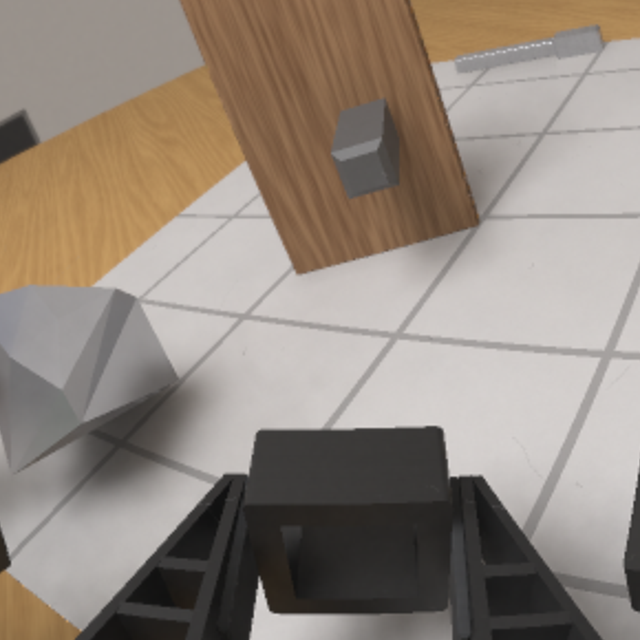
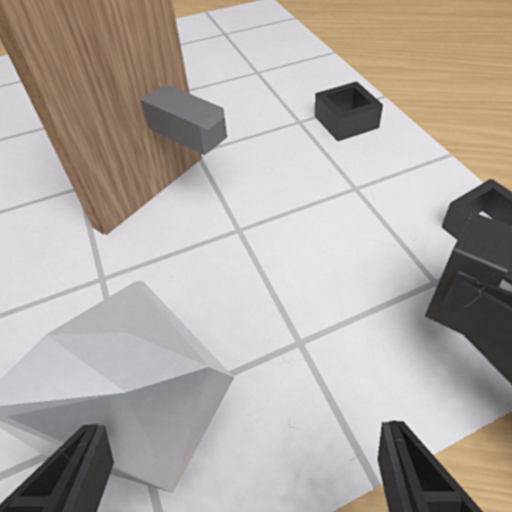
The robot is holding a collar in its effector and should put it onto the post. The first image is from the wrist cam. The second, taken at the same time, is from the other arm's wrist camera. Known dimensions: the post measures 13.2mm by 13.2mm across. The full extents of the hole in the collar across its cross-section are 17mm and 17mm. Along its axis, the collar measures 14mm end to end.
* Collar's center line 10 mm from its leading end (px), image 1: (353, 542)
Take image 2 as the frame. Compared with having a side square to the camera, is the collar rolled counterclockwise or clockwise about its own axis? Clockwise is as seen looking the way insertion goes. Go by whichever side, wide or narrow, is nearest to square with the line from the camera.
Counterclockwise
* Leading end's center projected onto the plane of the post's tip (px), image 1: (375, 207)
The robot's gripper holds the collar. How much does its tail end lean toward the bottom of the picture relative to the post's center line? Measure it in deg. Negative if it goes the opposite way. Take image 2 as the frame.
-2
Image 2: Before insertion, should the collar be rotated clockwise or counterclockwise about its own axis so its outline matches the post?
Counterclockwise
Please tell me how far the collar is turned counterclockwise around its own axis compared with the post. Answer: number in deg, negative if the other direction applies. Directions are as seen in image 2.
-17
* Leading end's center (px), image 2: (448, 263)
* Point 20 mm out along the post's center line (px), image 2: (262, 153)
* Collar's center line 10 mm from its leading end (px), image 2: (482, 277)
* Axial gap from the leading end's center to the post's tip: 89.7 mm
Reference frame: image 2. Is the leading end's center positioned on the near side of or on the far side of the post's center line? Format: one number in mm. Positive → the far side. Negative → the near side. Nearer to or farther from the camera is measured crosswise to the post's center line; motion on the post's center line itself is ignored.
6.9
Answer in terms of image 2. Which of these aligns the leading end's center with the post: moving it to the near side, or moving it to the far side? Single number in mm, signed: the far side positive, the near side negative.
-6.9
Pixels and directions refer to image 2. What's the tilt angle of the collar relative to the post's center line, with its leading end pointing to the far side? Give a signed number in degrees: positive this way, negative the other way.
-1
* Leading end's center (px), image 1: (354, 489)
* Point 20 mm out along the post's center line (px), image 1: (360, 210)
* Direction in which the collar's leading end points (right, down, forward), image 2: [-0.84, -0.38, 0.39]
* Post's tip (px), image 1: (364, 172)
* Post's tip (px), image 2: (218, 133)
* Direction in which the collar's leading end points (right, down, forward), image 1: [-0.04, -0.40, 0.92]
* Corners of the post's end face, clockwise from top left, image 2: (208, 129), (225, 116), (227, 137), (211, 150)
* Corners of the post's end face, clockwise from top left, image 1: (340, 161), (376, 150), (388, 183), (353, 193)
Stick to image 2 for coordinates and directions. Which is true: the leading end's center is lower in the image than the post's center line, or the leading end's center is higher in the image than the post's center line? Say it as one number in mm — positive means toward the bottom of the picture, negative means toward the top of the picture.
7.1
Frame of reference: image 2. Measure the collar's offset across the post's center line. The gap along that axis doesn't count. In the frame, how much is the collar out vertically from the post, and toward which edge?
7.1 mm, toward the bottom edge
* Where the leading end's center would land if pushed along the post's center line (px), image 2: (220, 155)
